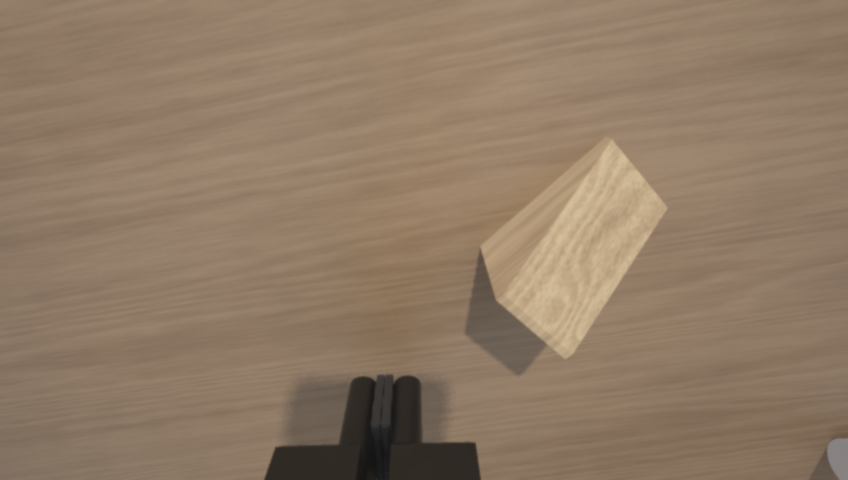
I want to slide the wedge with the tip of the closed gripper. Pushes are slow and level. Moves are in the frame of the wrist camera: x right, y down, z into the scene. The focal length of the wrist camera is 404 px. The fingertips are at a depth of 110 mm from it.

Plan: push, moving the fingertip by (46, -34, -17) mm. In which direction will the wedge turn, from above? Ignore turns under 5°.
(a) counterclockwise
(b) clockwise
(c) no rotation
a
